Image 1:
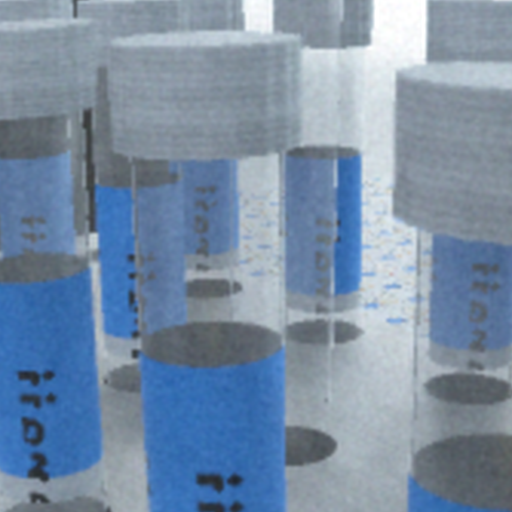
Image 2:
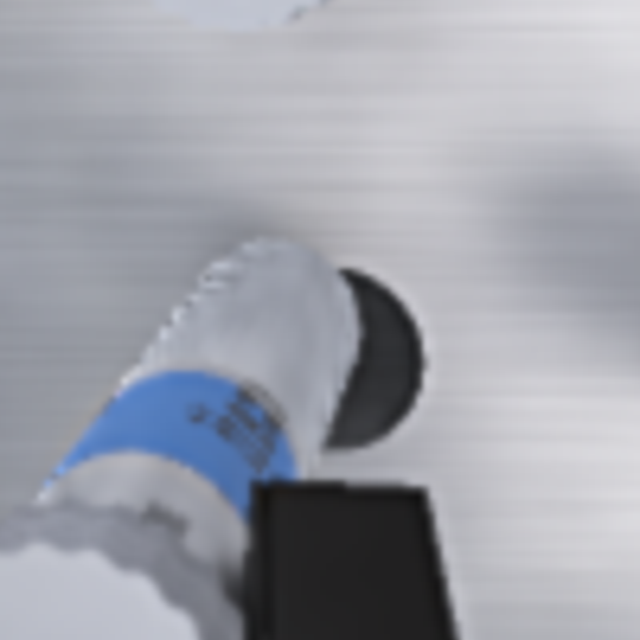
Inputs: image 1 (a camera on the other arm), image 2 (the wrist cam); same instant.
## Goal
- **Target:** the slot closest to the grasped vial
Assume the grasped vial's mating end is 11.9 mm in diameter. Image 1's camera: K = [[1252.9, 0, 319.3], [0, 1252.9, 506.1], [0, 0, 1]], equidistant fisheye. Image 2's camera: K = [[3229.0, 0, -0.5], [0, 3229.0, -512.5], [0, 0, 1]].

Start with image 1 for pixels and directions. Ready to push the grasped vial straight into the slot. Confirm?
No. Tilt the grasped vial's rear end 2 deg toward the camera, pivoting on its tip. Shift the grasped vial 0.6 mm right and 4.6 mm away from the camera. Then slide it straight in.
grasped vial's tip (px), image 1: (280, 403)
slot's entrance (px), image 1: (285, 445)
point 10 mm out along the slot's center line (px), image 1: (284, 370)
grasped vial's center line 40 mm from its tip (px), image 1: (285, 64)
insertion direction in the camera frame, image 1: [0.00, 0.90, 0.44]
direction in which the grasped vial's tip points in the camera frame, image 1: [-0.02, 0.91, 0.40]
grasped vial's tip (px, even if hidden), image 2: (275, 324)
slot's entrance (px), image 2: (334, 359)
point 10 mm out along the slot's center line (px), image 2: (320, 378)
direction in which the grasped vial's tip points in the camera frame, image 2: [0.18, 0.08, 0.98]
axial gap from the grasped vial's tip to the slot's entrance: 7.4 mm
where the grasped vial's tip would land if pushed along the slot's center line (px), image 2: (287, 311)
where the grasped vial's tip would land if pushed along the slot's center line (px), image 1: (280, 460)
